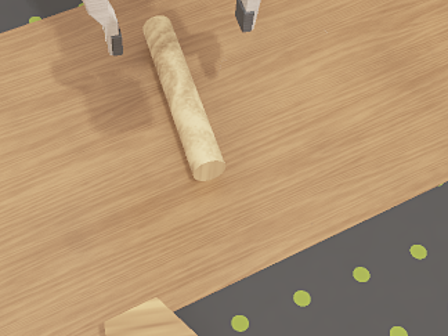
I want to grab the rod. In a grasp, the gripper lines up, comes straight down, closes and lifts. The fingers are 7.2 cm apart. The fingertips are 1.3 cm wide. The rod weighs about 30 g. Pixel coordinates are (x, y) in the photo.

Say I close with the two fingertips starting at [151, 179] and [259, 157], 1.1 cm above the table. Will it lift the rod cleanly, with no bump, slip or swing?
Yes
